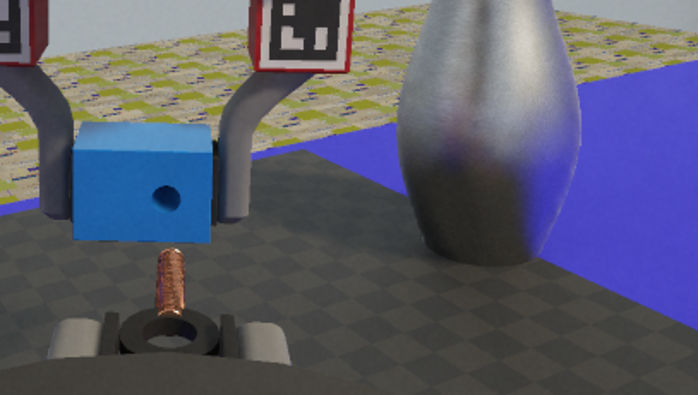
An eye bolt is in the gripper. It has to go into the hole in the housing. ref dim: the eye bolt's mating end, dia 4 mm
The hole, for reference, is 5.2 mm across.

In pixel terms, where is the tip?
(171,260)
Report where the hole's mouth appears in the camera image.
(166,199)
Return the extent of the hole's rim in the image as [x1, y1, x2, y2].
[151, 185, 180, 212]
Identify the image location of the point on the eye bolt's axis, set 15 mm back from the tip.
(169,313)
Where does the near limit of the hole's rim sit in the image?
(166,185)
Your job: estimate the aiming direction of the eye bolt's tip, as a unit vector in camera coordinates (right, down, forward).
[0.00, -0.25, 0.97]
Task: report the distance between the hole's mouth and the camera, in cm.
15.9 cm
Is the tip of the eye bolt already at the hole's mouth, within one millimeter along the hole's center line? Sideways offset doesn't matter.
no
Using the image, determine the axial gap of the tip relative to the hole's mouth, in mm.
29
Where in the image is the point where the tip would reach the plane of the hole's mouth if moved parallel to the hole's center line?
(172,185)
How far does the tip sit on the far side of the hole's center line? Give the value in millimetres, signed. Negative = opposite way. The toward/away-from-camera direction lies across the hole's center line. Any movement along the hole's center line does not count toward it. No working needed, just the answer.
-3
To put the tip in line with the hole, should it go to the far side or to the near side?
far side
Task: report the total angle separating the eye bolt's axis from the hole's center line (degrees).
0
